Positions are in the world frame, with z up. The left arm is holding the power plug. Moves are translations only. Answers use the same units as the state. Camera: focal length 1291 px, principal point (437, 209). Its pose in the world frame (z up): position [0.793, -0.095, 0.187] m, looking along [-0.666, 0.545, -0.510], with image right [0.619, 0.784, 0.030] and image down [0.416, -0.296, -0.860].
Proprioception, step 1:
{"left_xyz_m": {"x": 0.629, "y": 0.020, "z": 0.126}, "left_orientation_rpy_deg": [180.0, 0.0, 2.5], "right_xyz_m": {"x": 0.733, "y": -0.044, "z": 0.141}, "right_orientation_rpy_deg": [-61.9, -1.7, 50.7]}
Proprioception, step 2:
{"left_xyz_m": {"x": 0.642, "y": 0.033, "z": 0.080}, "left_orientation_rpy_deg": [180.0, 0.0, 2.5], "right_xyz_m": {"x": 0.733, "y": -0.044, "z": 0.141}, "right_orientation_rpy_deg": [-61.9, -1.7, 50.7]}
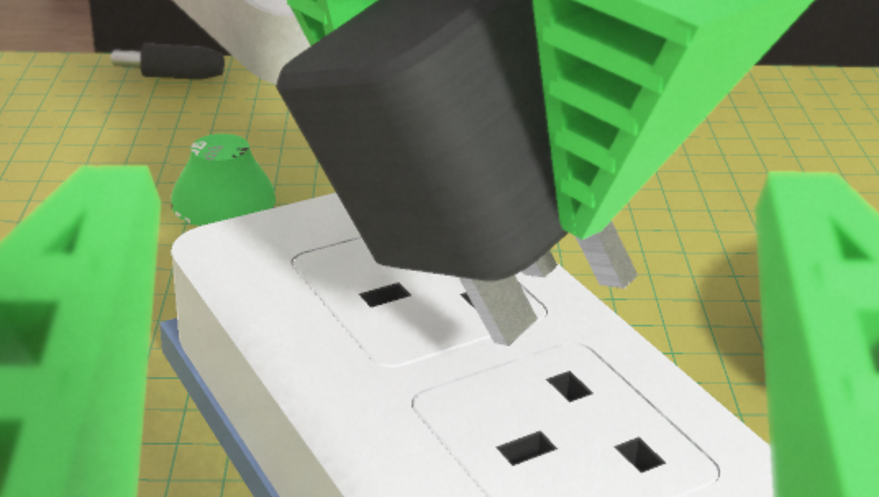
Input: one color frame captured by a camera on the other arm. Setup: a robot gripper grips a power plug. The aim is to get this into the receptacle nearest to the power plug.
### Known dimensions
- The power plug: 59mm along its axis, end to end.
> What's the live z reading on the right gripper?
0.141 m
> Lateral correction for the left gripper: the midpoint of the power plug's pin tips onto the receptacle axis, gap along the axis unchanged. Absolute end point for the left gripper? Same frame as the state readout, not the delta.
{"x": 0.652, "y": 0.030, "z": 0.080}
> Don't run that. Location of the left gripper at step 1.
{"x": 0.629, "y": 0.020, "z": 0.126}
